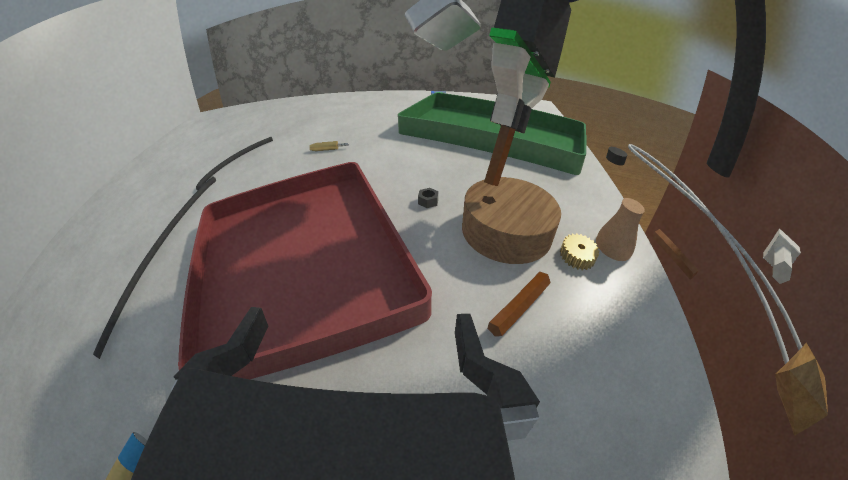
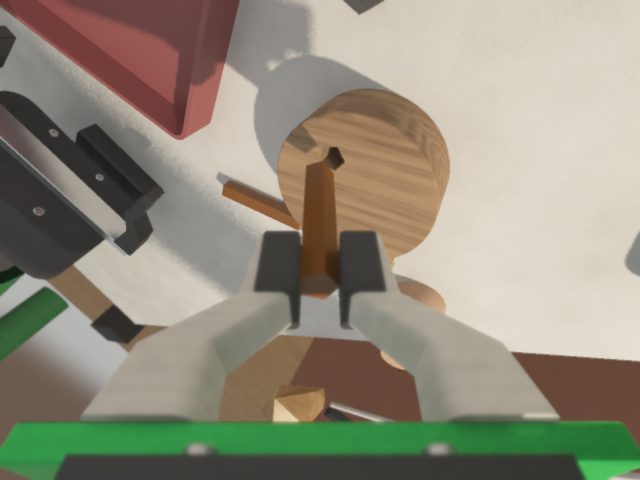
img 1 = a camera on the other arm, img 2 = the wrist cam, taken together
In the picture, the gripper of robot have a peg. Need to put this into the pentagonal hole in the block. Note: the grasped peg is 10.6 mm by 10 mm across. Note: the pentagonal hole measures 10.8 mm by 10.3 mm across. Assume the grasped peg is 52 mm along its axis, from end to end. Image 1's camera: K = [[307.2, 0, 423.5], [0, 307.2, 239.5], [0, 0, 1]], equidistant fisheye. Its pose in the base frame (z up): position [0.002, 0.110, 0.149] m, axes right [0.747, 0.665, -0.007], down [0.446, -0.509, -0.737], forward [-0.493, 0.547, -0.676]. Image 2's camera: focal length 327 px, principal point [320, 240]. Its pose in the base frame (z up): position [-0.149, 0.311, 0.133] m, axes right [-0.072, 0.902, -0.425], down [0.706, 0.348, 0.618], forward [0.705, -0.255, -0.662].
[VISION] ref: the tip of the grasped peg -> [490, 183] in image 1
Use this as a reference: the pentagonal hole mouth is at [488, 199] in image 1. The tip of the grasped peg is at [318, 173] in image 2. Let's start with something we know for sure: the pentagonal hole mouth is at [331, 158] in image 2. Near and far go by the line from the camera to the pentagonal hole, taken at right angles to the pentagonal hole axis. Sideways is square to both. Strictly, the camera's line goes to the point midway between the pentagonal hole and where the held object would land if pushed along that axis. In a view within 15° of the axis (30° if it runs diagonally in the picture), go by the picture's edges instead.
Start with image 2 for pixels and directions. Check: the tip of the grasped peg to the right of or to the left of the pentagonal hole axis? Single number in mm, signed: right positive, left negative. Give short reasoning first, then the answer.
Tip at [318, 173], pentagonal hole at [331, 158]
Gap along the axis ≈ 13.2 mm
Pushed straight in, it lands at [333, 157]
Its miss has a component of 0.1 px right
Scale that way ≈ 2.58 px/mm
Offset = 0.1 / 2.58 = 0.0 mm
Final answer: 0.0
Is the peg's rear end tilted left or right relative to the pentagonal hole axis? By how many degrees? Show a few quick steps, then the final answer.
Tip at [318, 173]
50 mm back along its center line: [317, 279]
If it were straight, that would be at [237, 265]
The difference has a component of 67.4 px right
At about 3.86 px/mm, that's 67.4 / 3.86 = 17.5 mm
Its rear end leans asin(17.5 / 50) = 20° that way, so its tip points left
Final answer: 20° right
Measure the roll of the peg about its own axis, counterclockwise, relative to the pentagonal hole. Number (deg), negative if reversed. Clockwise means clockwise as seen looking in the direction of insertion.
4
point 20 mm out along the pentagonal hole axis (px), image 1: [492, 175]
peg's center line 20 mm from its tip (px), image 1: [499, 155]
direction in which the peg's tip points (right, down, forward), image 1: [-0.25, 0.90, 0.36]
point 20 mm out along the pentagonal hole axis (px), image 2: [309, 183]
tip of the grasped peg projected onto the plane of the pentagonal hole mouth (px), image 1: [488, 199]
